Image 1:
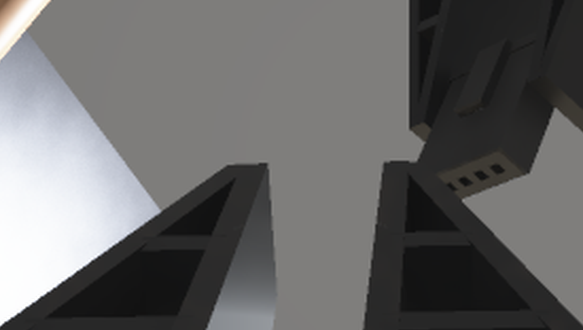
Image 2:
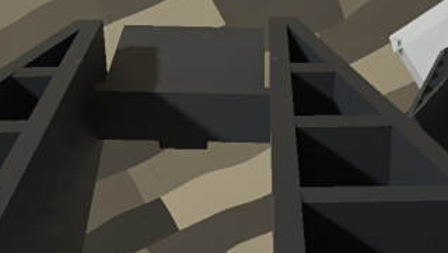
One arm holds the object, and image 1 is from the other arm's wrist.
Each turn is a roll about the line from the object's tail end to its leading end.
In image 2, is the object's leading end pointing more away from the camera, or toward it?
Away
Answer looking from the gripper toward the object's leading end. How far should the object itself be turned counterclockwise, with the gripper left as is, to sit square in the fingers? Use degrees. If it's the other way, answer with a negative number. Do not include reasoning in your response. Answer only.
2
